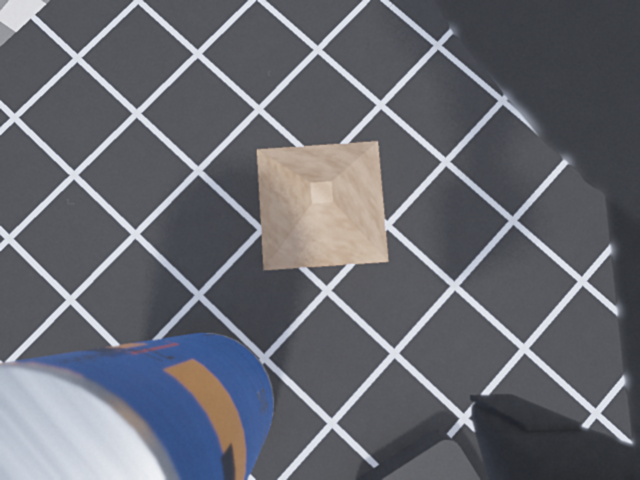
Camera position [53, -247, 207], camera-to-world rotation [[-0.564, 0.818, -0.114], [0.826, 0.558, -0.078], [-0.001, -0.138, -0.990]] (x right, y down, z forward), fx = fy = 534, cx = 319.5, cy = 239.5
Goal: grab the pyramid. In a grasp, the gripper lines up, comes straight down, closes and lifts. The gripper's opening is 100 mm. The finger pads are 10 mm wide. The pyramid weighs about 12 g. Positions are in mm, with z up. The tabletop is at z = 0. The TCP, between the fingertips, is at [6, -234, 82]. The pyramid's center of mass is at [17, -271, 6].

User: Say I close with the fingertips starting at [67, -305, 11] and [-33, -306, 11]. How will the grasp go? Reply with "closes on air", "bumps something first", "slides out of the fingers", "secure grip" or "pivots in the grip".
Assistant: closes on air
